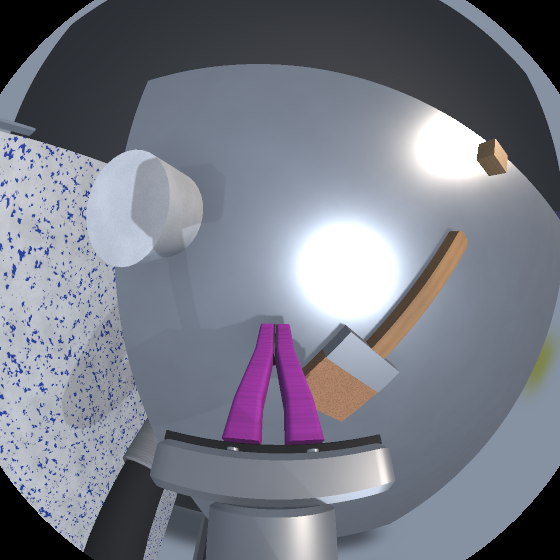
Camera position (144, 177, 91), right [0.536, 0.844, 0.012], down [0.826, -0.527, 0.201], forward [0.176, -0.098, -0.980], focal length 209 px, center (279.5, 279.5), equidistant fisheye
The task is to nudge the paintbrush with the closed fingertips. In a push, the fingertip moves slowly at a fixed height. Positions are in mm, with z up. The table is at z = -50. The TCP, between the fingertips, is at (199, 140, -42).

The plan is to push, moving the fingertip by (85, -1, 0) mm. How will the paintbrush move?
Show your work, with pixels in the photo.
The push goes from (275, 334) to (327, 403).
In the photo, it goes mostly down.
The center of mass is at (374, 351).
The push's line passes left of the center of mass.
Pushing down, left of the center of mass, turns it counterclockwise.
Answer: It slides, and turns counterclockwise by about 25° (seen from above).
